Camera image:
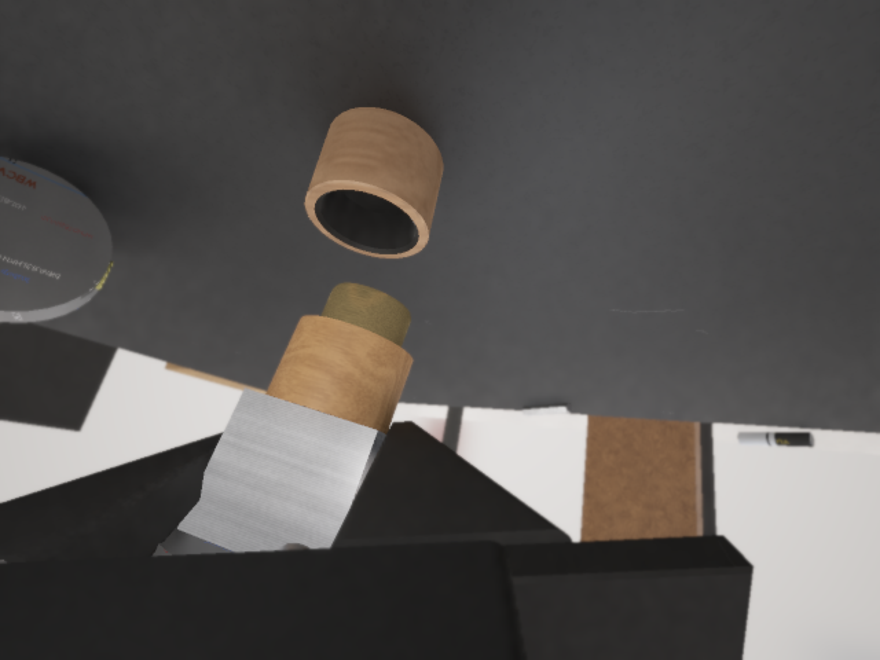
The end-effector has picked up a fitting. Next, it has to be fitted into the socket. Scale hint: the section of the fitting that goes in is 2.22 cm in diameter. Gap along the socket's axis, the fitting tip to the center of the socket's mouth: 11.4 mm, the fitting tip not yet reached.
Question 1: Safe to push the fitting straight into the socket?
No. Swing the fitting's tail end 7° right and 3° toward the camera, pivoting on its tip. Shift the fitting 6.2 mm left and 17.7 mm toward the camera. Then slide it straight in.

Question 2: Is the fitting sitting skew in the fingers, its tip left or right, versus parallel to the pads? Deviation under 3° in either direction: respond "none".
Right

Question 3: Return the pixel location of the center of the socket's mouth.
(367, 225)

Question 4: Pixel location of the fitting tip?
(373, 303)

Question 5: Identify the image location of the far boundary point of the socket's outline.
(363, 248)

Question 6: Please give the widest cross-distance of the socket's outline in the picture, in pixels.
100 px

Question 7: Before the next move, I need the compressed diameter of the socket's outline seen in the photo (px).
52 px

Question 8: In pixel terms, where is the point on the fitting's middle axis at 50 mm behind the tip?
(297, 491)

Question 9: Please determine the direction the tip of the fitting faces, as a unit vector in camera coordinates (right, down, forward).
[0.30, -0.91, 0.30]

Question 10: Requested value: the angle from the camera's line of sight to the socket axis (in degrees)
59°

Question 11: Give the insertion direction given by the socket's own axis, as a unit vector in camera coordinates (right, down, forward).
[0.17, -0.94, 0.31]

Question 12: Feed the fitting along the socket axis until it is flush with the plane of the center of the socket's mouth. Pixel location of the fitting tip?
(382, 266)

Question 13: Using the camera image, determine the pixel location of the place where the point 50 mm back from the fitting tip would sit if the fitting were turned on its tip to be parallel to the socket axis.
(324, 498)
